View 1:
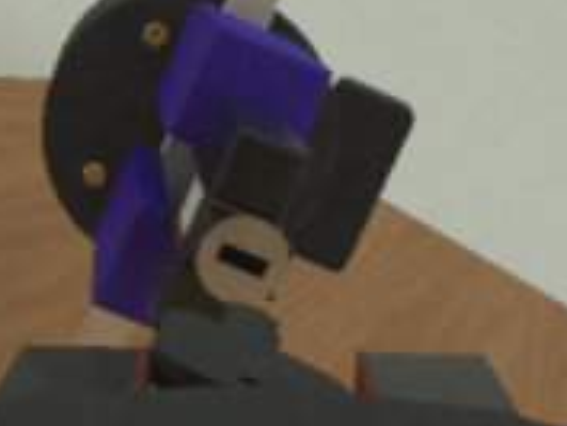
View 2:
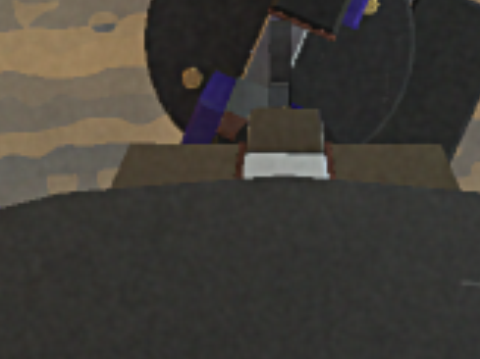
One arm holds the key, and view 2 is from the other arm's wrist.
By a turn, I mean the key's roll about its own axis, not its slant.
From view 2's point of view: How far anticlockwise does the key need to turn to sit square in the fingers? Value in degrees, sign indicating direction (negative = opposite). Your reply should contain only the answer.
-23
